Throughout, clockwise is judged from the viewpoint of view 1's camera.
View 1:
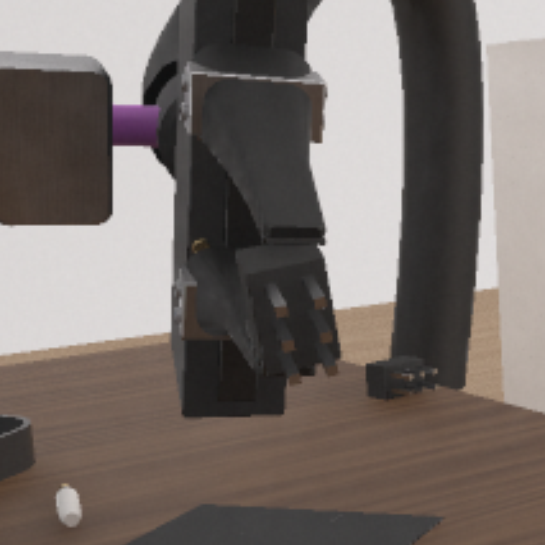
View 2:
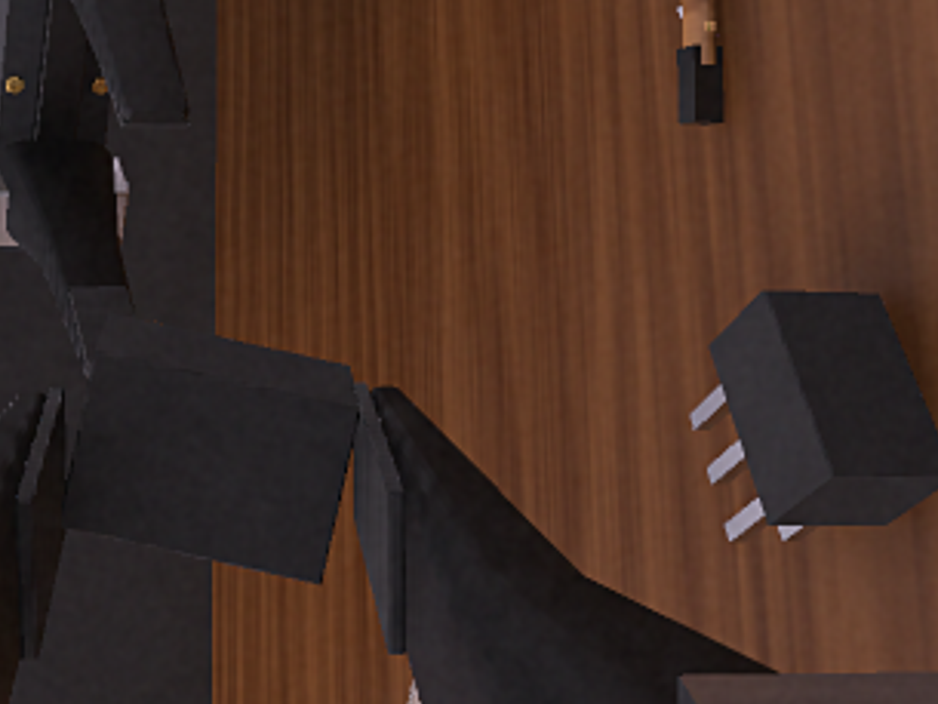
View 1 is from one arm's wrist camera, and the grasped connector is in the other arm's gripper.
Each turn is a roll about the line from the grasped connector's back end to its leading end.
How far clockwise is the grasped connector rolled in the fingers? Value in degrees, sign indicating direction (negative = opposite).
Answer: -13

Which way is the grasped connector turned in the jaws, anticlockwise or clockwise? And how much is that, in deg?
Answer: 13 degrees anticlockwise
